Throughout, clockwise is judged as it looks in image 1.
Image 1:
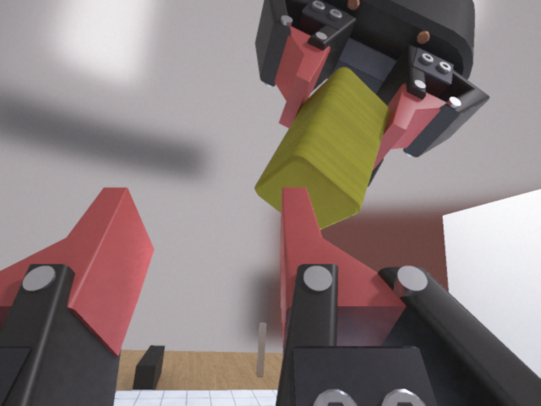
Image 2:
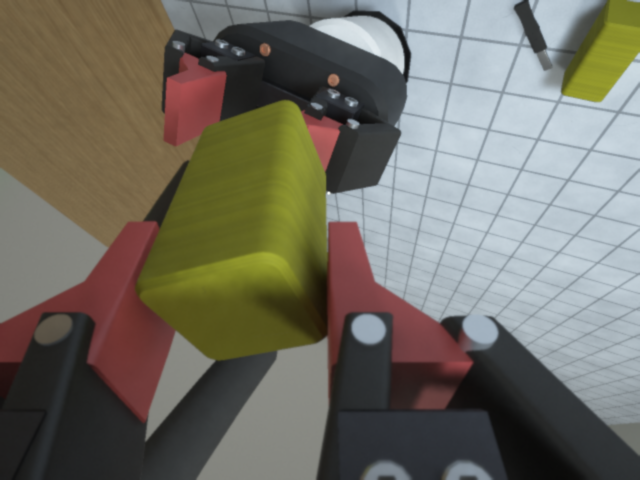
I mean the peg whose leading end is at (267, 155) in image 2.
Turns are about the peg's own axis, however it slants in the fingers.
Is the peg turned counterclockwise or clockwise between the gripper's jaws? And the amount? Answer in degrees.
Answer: 19° clockwise

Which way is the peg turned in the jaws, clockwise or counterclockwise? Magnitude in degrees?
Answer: 19° clockwise
